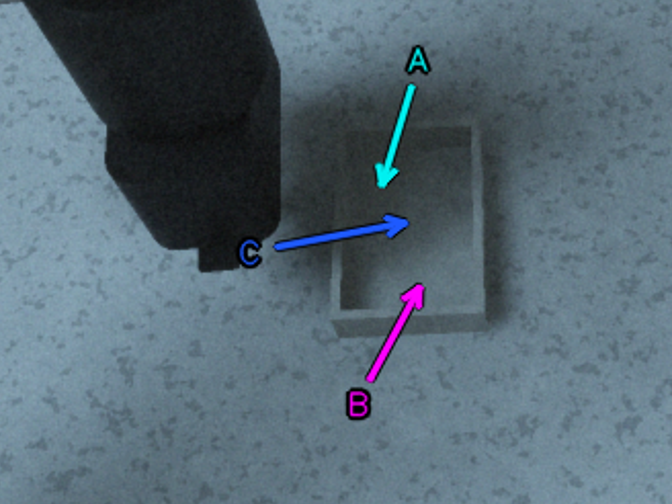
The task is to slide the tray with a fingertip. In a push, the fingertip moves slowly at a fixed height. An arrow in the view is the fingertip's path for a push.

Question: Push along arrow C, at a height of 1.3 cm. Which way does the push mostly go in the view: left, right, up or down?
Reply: right

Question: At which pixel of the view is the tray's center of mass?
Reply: (411, 229)

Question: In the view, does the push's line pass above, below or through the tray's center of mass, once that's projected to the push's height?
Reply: Through it

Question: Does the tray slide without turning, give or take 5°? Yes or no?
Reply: Yes
